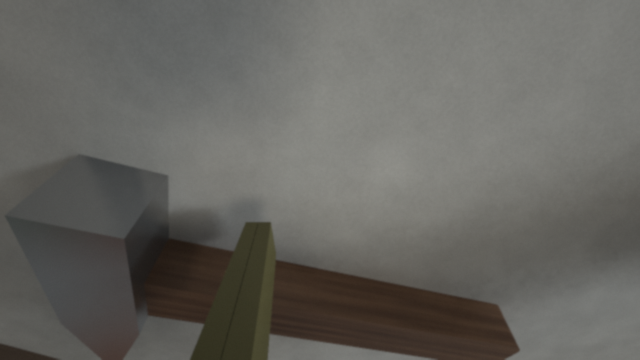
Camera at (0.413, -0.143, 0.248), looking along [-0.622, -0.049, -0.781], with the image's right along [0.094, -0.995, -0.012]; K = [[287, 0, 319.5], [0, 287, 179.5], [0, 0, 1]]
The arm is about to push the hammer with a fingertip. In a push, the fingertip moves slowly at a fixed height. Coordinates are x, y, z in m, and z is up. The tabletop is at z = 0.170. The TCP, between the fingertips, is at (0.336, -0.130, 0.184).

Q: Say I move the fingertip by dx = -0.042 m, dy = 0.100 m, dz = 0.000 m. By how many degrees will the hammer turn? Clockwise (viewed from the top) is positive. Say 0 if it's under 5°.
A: -43
